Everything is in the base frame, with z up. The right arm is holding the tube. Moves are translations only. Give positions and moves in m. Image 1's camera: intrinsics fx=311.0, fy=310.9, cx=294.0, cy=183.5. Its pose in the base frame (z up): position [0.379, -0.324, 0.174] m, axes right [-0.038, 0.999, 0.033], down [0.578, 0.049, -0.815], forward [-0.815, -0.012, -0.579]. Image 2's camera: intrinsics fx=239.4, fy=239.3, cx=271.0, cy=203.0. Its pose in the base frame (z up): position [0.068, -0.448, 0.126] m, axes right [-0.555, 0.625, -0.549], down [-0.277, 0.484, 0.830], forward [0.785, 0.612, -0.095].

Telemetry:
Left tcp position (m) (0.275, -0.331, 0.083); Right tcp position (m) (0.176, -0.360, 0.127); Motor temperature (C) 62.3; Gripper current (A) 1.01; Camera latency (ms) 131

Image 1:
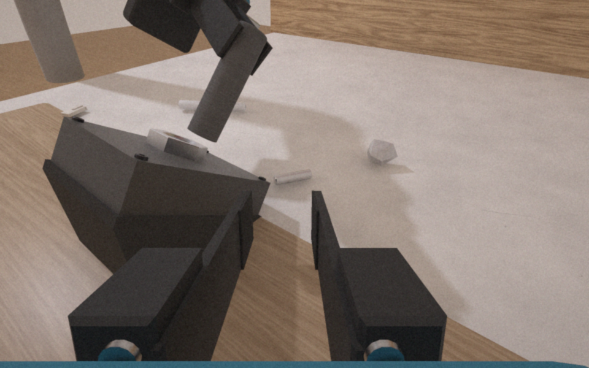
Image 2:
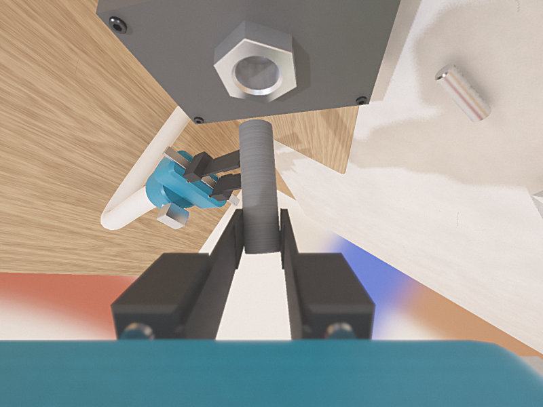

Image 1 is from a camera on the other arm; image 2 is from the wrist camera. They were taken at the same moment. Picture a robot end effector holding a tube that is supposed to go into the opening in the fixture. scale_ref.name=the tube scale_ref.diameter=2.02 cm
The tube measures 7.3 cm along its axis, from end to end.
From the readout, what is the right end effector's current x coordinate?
0.176 m
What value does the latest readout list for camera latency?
131 ms
